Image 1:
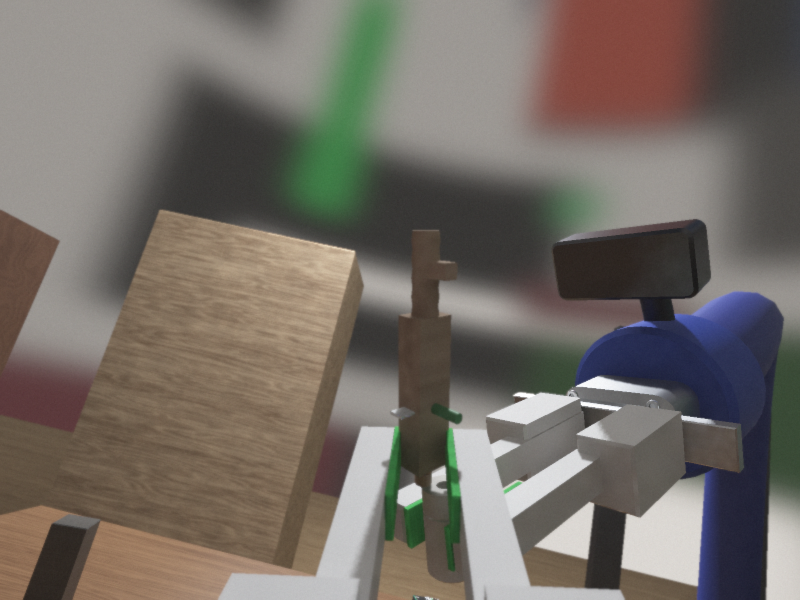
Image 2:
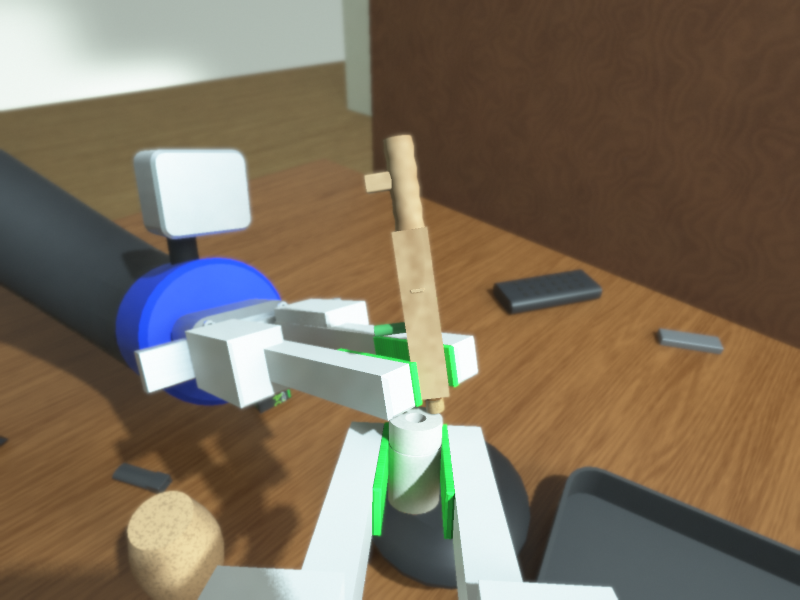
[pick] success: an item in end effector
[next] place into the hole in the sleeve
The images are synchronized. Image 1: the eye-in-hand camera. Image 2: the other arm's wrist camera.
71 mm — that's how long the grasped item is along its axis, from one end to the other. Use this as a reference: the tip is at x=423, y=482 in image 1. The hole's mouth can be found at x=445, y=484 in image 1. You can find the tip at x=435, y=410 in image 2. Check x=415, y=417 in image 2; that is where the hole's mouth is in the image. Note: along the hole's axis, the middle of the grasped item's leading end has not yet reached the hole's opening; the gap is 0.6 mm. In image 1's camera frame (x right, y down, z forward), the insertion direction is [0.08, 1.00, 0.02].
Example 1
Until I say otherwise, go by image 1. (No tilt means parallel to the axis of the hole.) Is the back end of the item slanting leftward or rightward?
It slants rightward.
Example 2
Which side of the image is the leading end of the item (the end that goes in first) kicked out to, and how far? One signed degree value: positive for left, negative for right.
4.8°
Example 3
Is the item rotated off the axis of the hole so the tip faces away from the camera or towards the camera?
Away
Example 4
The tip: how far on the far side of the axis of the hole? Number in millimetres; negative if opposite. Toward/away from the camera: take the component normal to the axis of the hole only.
1.2
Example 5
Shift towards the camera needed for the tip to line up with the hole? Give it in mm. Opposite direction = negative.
1.2
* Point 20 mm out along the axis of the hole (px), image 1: x=440, y=414
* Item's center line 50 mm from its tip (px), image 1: x=425, y=310
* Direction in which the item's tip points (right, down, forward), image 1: [0.00, 0.98, 0.18]
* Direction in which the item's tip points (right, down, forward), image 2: [0.14, 0.97, 0.17]
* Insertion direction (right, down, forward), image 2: [-0.02, 0.98, 0.22]
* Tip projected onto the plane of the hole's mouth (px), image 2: x=435, y=412
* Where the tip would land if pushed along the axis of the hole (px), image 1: x=423, y=484
